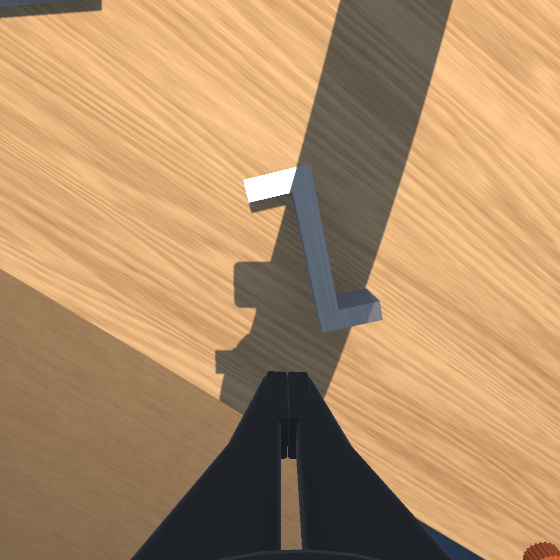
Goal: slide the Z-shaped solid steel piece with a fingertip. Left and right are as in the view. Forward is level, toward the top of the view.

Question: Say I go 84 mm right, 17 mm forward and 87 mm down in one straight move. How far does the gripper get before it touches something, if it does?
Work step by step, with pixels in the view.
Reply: Path of the gripper's tip: (286, 389) to (415, 287)
Height above the table: 134 mm to 47 mm
Nothing is in the way.
Answer: All the way
